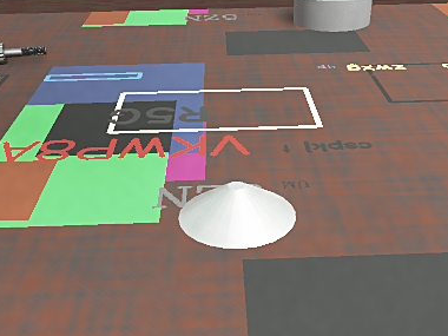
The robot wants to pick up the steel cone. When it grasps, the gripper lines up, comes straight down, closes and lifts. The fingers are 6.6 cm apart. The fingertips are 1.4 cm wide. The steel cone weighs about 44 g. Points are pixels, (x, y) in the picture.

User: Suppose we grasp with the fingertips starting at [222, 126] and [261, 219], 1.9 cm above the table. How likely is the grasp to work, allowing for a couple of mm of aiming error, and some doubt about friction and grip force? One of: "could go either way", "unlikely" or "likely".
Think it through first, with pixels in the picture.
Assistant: Way in: clear.
Between the pads: nothing. They close 0.8 cm short of it.
Answer: unlikely
